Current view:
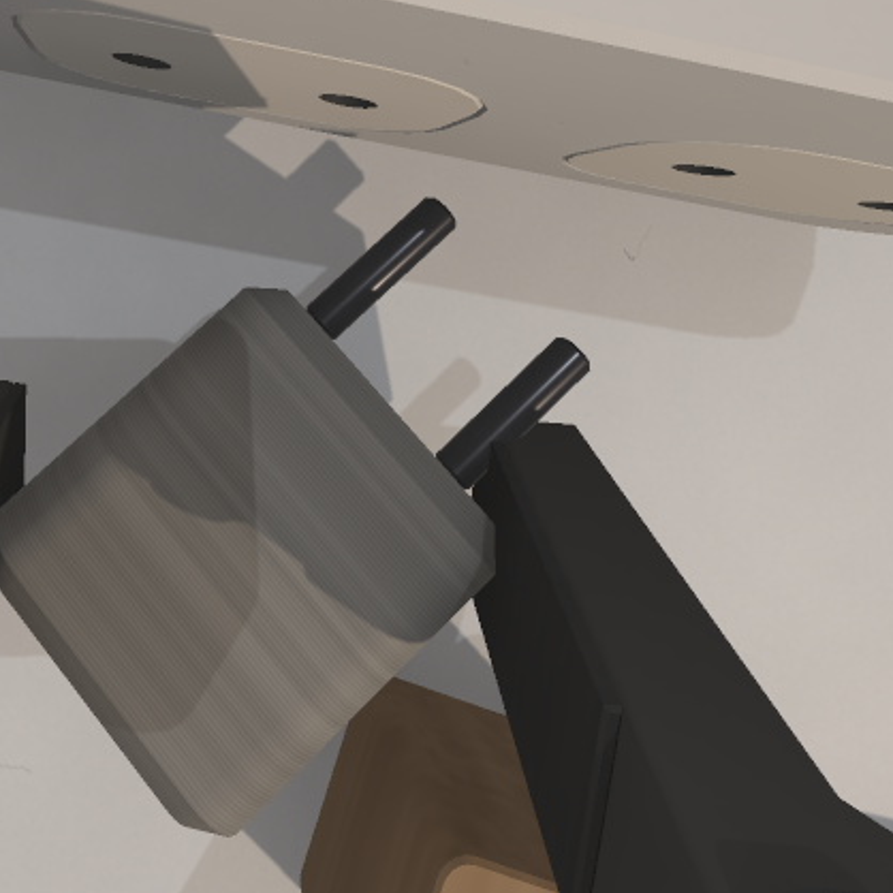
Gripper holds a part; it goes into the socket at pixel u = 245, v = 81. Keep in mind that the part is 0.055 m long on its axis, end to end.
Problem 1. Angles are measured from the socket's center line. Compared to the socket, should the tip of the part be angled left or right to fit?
Left.
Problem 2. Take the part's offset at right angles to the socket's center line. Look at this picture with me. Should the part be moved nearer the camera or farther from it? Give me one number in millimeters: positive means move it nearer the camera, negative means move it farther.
+17 mm
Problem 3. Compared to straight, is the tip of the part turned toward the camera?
No
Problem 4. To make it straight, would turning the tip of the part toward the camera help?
Yes
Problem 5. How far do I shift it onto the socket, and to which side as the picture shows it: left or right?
28 mm to the left
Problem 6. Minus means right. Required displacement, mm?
28 mm
